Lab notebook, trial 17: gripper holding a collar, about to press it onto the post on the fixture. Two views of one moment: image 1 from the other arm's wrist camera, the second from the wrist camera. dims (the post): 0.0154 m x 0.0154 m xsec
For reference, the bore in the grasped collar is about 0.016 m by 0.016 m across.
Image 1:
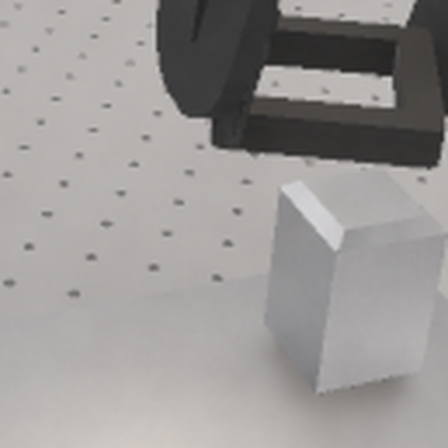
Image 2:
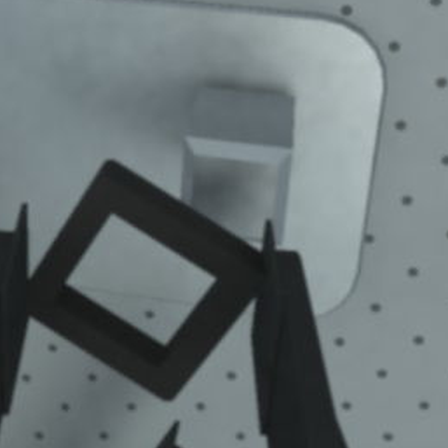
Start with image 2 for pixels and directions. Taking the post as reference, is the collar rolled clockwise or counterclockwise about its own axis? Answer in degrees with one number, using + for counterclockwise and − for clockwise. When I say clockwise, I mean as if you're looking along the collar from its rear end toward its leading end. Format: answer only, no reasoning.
-27
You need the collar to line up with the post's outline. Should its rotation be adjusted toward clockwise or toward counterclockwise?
It should be adjusted toward counterclockwise.
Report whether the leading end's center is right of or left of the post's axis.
Left
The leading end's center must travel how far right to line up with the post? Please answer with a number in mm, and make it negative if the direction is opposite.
9
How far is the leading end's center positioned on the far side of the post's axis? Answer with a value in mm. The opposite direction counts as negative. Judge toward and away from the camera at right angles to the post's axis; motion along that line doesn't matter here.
5
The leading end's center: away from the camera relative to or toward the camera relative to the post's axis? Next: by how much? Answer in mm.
5 mm away
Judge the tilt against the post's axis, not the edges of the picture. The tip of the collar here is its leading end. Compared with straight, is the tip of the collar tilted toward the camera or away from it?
The tip is tilted 2° toward the camera.
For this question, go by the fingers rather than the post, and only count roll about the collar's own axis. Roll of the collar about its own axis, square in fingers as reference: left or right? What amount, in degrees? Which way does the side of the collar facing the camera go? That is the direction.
27° right
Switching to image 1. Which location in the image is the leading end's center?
(323, 104)
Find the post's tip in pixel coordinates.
(364, 197)
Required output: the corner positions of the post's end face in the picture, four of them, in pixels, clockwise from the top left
(300, 180), (381, 167), (430, 214), (344, 229)
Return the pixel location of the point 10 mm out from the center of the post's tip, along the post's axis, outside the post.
(375, 126)
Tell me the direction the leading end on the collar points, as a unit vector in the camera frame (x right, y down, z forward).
[-0.05, 0.85, 0.52]
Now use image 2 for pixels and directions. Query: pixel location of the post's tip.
(232, 197)
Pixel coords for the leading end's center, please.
(143, 272)
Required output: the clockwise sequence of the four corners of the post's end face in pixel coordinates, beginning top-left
(194, 154), (278, 164), (270, 239), (188, 228)
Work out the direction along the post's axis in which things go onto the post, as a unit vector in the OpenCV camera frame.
[0.21, -0.31, 0.93]
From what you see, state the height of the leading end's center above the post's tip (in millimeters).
16
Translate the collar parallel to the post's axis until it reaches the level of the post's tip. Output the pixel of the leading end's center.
(162, 213)
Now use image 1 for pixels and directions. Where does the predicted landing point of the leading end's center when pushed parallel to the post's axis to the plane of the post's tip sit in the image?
(307, 226)
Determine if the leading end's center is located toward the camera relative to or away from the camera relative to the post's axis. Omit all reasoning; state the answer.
Toward
